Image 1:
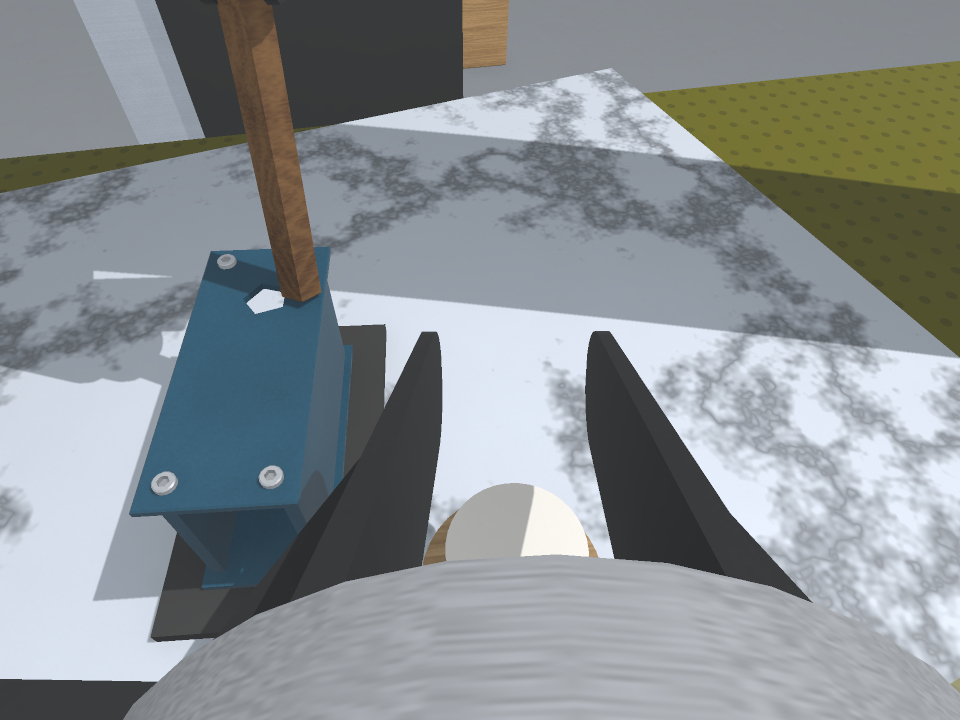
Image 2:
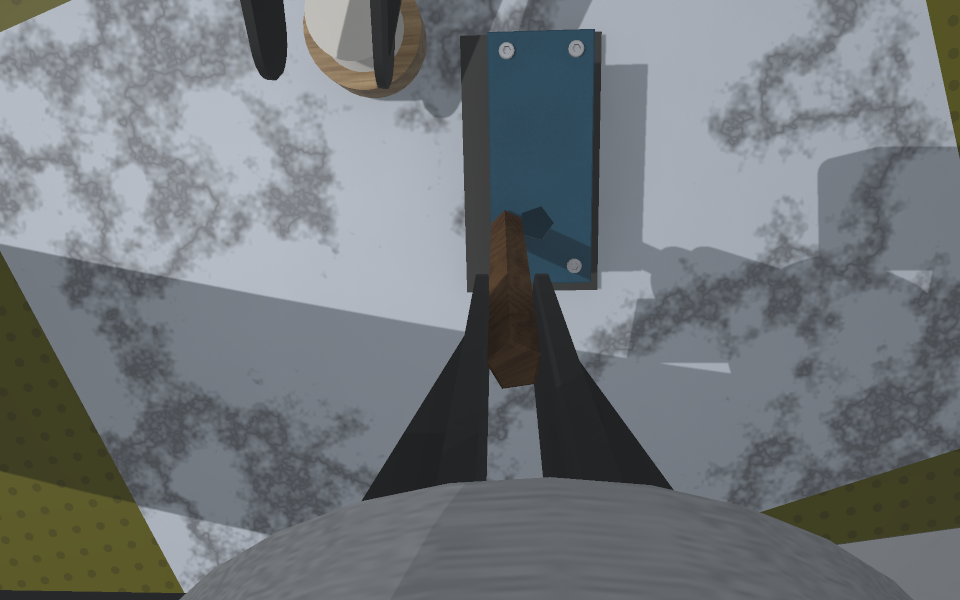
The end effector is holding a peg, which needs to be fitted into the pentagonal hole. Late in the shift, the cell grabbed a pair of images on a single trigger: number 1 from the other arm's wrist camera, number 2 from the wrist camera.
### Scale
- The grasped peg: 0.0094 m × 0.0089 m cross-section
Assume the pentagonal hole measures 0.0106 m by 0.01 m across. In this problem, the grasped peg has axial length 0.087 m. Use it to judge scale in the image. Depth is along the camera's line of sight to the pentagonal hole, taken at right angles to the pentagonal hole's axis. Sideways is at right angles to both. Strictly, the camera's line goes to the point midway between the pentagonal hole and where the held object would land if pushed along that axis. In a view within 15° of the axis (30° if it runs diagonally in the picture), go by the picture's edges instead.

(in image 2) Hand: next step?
Tilt the peg's rear end 12° up in the image, pivoting on its leading end. Turn it 27° clockwise, as seen from its rear end. Move the peg 9.0 mm right. Then push it straight in.
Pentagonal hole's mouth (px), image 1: [265, 298]
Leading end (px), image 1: [302, 293]
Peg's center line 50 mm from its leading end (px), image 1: [259, 74]
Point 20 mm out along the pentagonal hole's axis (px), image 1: [242, 233]
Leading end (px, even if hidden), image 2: [507, 225]
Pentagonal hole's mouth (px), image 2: [536, 223]
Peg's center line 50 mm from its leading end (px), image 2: [510, 284]
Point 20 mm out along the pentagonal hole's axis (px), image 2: [542, 227]
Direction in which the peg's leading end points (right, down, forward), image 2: [0.03, -0.39, 0.92]
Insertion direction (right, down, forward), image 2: [0.02, -0.19, 0.98]
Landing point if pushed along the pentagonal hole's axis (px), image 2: [507, 224]
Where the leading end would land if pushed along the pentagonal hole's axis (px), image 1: [303, 295]
